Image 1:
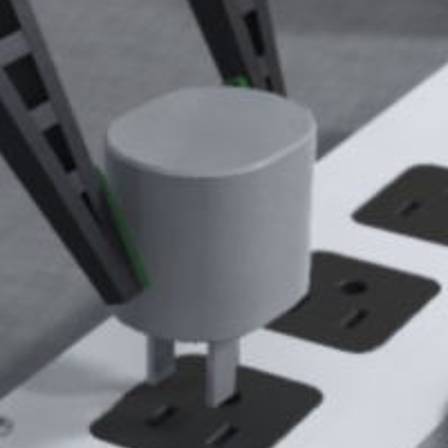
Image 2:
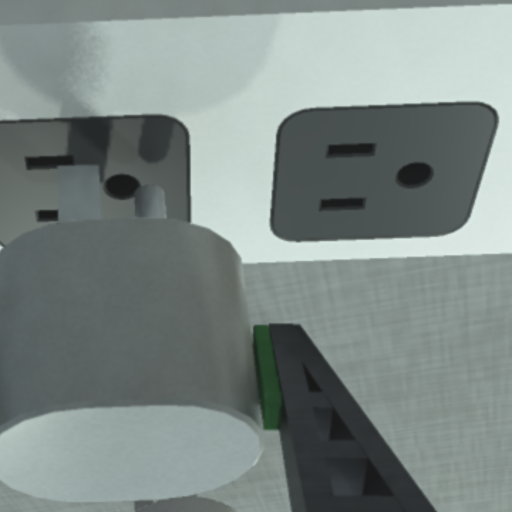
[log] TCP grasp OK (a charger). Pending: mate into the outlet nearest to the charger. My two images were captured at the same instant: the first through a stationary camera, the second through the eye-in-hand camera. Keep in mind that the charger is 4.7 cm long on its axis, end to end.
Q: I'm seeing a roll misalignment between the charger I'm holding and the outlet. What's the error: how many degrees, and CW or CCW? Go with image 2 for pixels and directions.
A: 3° CW

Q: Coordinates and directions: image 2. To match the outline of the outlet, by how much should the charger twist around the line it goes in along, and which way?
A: Anticlockwise, 3°.

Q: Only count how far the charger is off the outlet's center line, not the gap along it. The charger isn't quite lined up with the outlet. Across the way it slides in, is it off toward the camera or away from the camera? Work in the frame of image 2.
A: toward

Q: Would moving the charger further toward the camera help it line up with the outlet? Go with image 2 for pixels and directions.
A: No

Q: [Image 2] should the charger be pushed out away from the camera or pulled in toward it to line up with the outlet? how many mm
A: pushed out away from the camera, 3 mm

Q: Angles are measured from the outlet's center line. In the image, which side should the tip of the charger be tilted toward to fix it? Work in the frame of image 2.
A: Right

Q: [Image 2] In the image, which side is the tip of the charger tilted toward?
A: Left

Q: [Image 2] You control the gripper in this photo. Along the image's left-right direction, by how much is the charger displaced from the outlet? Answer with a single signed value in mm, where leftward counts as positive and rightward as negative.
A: -4 mm

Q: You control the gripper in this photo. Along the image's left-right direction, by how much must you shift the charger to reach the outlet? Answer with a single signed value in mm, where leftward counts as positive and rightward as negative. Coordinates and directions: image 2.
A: +4 mm

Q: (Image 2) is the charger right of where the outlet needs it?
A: yes
